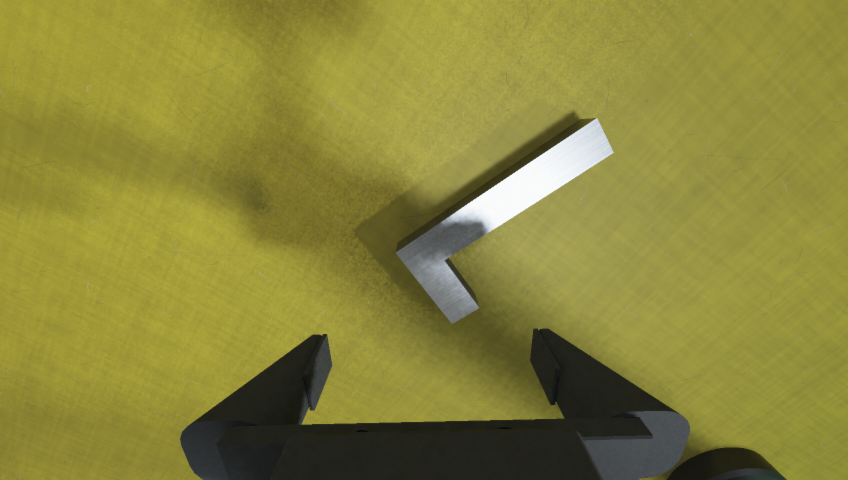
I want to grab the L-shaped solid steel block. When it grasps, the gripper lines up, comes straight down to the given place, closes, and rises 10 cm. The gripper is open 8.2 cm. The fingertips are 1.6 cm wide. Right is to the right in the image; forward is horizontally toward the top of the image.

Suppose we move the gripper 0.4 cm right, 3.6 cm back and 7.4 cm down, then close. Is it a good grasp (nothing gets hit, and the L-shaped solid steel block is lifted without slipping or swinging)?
No.

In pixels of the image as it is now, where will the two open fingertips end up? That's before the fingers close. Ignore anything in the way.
(372, 320) and (494, 316)

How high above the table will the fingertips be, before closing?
0.8 cm

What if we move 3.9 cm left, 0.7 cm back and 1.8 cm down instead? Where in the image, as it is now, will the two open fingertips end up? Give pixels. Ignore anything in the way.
(259, 336) and (433, 331)

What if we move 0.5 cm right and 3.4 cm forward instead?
(335, 274) and (556, 268)
